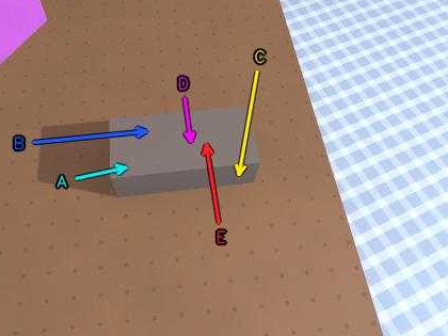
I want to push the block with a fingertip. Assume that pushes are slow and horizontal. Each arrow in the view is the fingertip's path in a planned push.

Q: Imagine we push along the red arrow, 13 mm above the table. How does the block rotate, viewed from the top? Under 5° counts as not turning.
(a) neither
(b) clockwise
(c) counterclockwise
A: c
